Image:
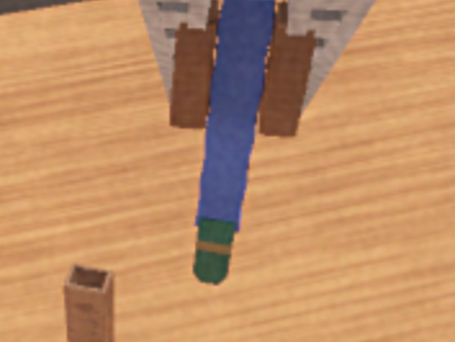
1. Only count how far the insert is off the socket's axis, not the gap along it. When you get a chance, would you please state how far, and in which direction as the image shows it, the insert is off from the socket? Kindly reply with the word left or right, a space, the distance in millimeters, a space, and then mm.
right 31 mm
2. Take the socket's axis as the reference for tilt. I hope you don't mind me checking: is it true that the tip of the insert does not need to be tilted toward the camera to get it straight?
Yes
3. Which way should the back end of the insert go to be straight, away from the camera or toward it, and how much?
Toward the camera, 7.7 degrees.
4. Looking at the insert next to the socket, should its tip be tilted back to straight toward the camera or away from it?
Its tip should be tilted back away from the camera.
